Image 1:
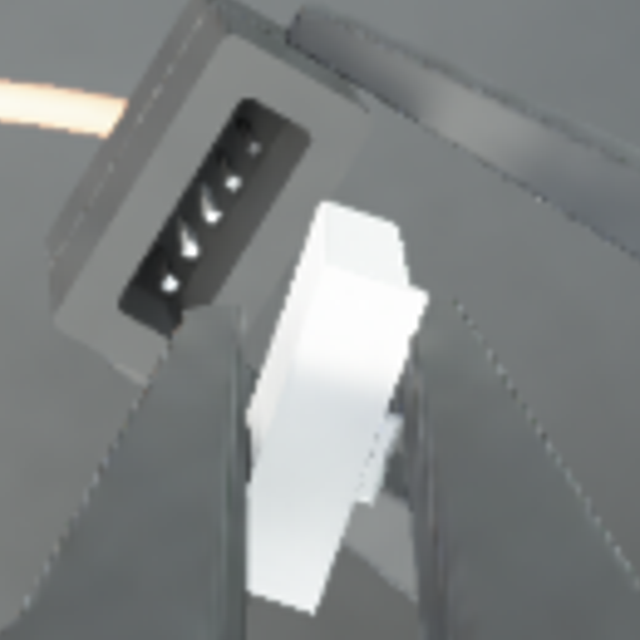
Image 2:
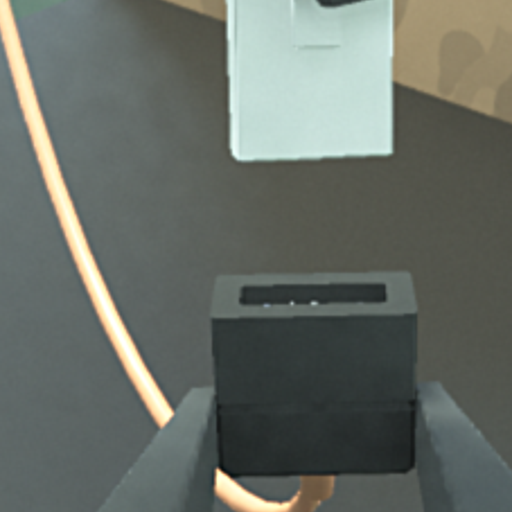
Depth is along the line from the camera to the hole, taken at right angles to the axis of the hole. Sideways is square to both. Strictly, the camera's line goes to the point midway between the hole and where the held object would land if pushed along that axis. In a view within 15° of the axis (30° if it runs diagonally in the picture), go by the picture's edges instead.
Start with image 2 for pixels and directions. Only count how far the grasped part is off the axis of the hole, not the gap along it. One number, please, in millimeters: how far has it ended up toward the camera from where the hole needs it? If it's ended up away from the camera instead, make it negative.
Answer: +5.9 mm
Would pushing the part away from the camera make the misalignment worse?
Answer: No
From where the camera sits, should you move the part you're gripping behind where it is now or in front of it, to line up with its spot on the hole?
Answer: Behind
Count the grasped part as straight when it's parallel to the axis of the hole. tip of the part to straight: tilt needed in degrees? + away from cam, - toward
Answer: +8°
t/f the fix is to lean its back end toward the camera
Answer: true
